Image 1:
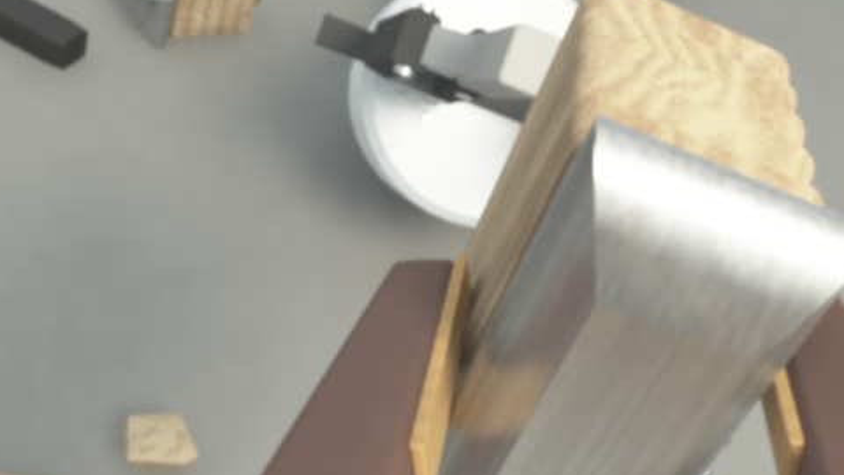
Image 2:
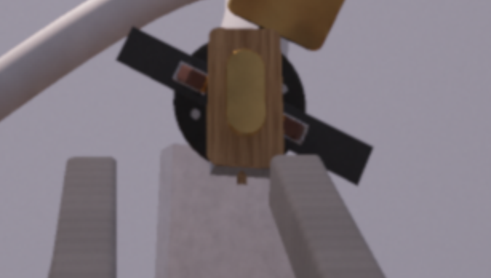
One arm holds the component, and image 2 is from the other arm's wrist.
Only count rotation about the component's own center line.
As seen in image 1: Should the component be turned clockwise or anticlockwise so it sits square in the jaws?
anticlockwise

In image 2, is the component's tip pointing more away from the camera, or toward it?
toward

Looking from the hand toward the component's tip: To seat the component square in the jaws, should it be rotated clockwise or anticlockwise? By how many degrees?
24° anticlockwise

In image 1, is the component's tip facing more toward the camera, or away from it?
away

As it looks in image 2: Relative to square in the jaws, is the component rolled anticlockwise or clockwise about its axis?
anticlockwise
